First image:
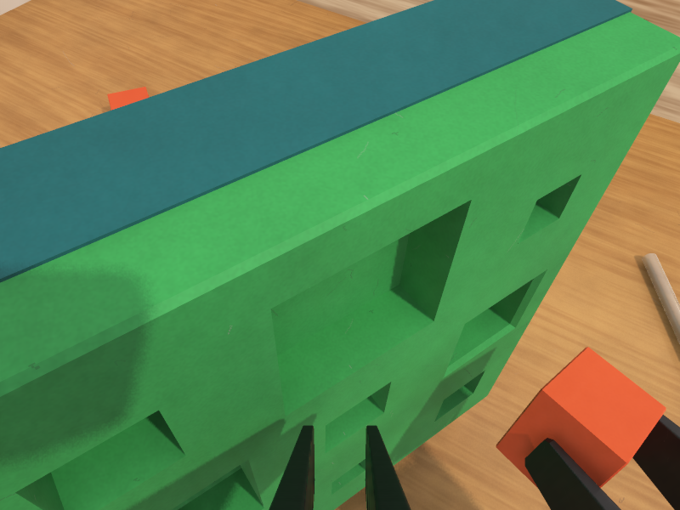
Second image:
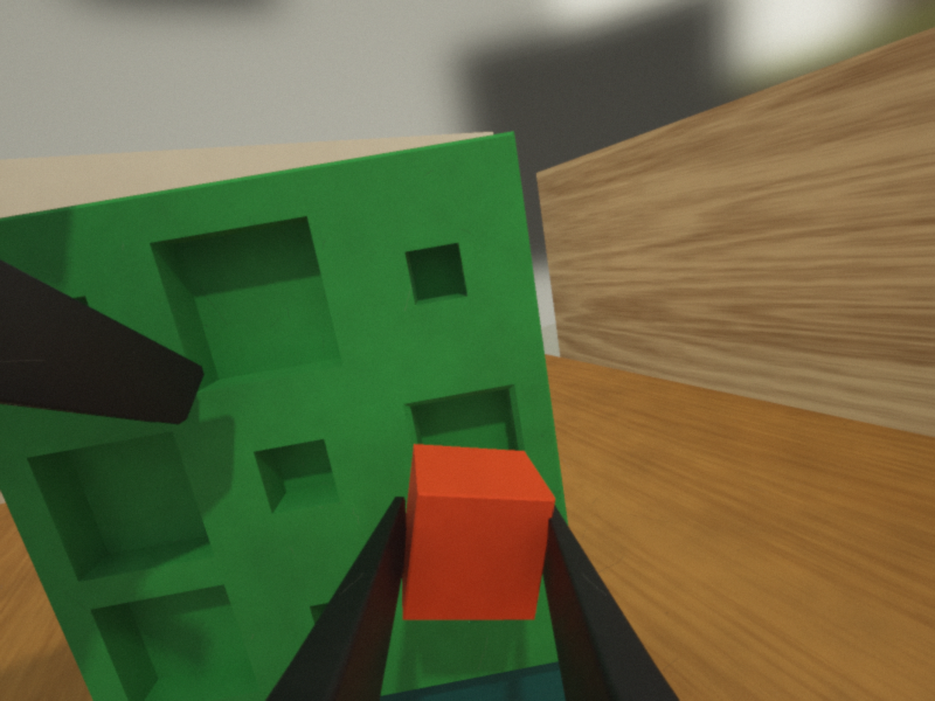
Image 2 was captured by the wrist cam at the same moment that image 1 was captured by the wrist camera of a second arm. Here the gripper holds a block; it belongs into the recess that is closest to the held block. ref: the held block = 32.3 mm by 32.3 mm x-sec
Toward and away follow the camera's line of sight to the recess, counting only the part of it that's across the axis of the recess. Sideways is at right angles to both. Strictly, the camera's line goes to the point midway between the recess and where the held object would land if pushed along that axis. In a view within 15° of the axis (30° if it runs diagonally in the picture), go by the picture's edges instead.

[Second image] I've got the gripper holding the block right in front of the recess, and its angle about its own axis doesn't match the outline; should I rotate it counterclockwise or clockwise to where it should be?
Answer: Rotate it 17° counterclockwise.
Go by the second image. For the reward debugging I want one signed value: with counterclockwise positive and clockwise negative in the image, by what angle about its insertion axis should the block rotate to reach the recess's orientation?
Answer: 17°
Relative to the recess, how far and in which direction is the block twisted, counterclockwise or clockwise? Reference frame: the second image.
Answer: It's twisted 17° clockwise.
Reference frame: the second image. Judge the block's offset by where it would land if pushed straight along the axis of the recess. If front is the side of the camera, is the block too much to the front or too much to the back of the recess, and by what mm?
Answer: Too much to the back, 4 mm.
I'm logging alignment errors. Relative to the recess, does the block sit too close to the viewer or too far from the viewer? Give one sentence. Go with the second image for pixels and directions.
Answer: It sits too far from the viewer.
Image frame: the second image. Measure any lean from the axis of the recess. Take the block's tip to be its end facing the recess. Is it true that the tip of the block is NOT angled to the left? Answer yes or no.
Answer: no
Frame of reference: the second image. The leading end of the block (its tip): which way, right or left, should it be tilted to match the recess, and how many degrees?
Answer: Right, 6°
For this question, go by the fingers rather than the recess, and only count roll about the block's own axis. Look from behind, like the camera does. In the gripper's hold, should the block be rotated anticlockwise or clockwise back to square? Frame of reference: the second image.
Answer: It should be rotated anticlockwise by 8 degrees.
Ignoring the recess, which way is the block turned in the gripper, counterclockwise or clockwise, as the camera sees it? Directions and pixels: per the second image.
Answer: It's turned clockwise in the gripper.
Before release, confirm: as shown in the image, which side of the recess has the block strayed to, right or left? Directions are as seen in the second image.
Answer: Left
